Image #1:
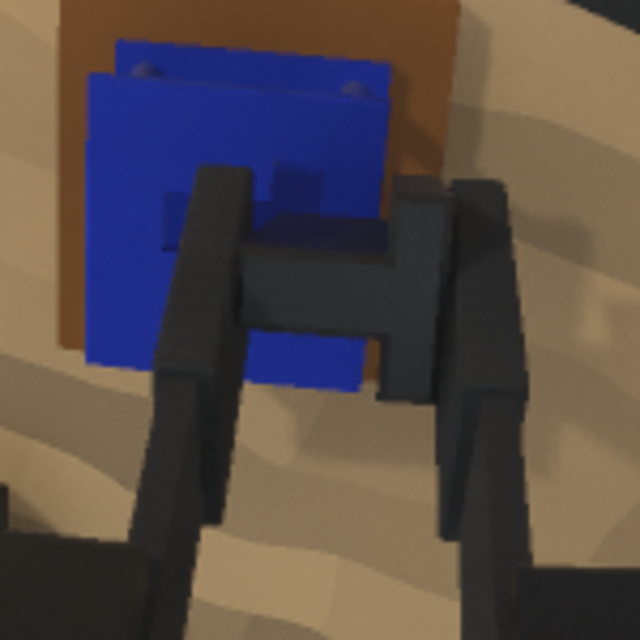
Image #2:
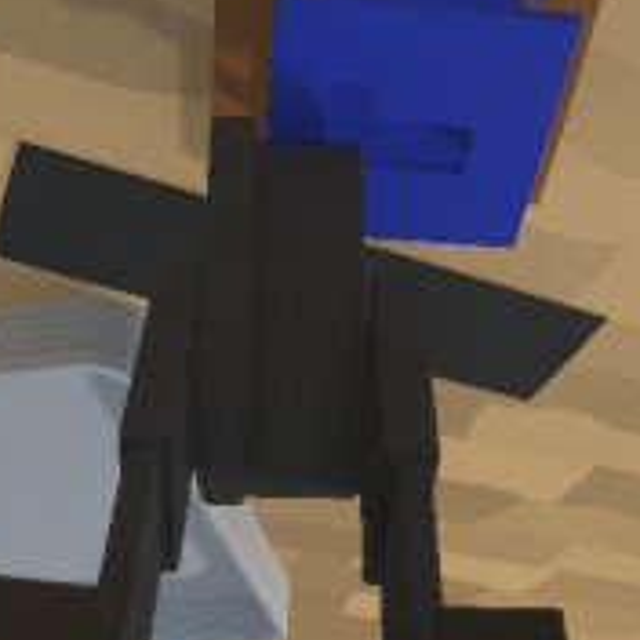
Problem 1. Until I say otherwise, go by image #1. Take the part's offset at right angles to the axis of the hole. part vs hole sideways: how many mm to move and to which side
18.2 mm, left
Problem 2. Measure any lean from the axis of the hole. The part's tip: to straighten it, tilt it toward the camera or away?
Toward, by 17.9°.
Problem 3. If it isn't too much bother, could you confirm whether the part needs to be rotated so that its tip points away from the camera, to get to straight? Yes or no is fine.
No
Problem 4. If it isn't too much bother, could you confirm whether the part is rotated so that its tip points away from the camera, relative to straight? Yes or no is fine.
Yes
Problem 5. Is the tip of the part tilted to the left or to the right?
The tip is tilted to the right.
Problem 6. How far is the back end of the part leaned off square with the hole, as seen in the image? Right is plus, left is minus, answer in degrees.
-3.5°
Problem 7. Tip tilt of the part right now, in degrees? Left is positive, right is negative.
-3.5°
